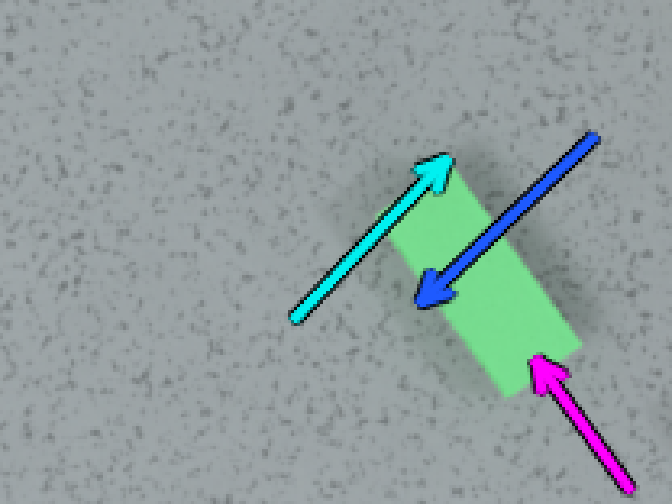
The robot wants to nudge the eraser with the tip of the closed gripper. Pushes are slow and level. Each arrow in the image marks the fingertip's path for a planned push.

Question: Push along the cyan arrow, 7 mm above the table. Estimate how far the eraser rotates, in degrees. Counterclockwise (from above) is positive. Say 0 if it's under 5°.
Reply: -48
